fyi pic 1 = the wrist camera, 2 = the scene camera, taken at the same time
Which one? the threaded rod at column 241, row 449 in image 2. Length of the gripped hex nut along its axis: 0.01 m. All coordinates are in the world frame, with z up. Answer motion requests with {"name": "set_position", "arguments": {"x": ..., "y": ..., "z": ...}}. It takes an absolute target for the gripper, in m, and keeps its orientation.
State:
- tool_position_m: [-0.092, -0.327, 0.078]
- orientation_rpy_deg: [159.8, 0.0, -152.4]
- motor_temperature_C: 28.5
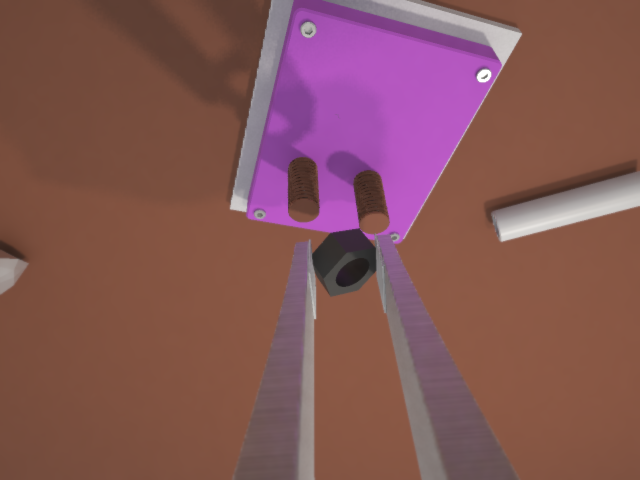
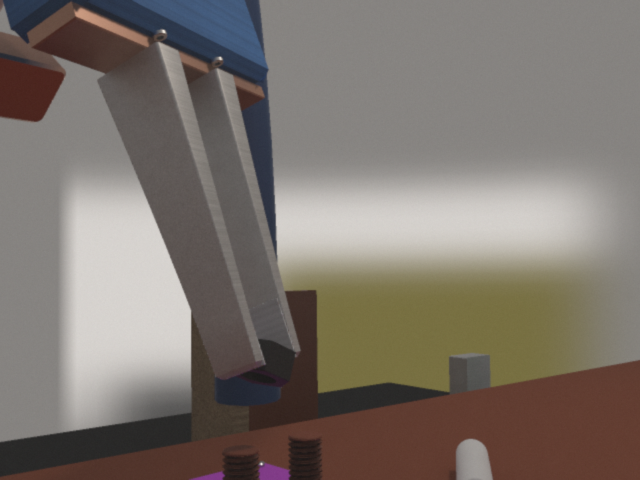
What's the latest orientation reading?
[159.8, 0.0, -152.4]
